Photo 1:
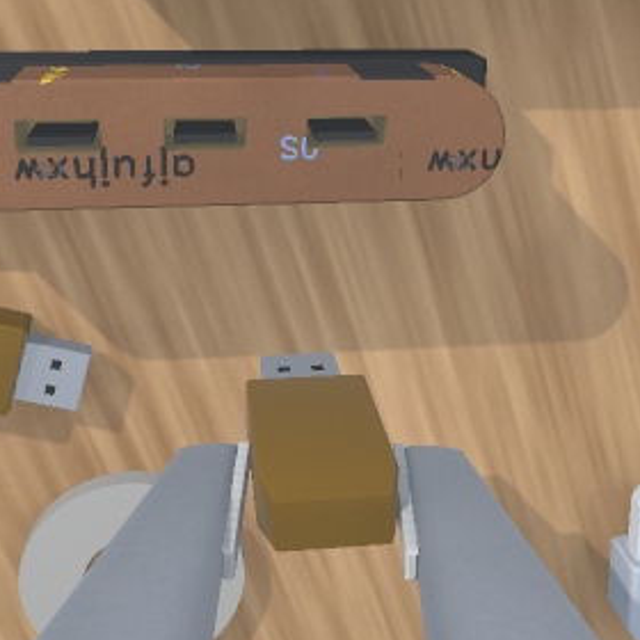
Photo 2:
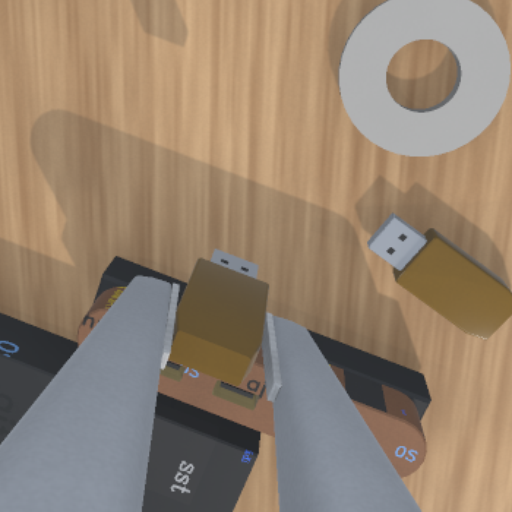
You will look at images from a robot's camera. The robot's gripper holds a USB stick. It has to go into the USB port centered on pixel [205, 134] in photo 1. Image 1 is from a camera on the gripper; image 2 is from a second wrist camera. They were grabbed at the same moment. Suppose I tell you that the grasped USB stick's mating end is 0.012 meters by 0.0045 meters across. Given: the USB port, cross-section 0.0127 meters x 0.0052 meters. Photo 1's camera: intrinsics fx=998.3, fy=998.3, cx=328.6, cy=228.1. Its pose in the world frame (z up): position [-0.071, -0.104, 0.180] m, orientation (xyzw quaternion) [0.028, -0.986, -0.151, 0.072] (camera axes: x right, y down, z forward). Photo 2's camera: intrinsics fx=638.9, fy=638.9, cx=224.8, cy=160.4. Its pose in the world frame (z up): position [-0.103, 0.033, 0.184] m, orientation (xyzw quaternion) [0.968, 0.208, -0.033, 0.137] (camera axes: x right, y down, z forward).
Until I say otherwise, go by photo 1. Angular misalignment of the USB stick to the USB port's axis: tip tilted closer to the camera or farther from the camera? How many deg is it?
0.0°

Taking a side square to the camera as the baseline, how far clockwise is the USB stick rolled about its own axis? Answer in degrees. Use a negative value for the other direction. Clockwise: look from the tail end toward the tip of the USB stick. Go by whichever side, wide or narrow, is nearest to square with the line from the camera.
12.4

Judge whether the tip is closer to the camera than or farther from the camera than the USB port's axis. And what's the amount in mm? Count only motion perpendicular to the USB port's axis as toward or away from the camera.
40 mm farther

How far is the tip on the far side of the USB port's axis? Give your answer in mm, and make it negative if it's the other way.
40

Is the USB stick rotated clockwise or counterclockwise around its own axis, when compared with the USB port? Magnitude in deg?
0.0°

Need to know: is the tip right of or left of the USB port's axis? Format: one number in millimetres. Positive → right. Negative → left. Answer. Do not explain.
7

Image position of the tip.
[296, 366]

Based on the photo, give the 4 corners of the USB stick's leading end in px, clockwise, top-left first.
[260, 355], [333, 351], [333, 376], [260, 380]

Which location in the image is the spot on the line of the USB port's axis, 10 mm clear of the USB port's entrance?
[206, 149]

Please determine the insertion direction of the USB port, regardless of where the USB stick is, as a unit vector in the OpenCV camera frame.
[-0.13, -0.30, 0.94]

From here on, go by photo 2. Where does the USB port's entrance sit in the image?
[235, 395]

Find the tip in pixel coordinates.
[234, 264]

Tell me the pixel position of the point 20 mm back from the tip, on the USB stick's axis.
[224, 299]

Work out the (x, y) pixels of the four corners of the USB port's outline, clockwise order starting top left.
[217, 379], [260, 396], [253, 410], [211, 394]

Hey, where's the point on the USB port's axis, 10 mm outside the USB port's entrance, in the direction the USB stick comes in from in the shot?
[231, 418]

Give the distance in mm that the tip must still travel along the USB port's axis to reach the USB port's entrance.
3 mm

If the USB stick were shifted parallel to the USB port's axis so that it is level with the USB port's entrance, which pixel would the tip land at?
[235, 259]

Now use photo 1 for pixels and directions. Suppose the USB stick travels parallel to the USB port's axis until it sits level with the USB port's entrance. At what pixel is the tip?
[295, 358]
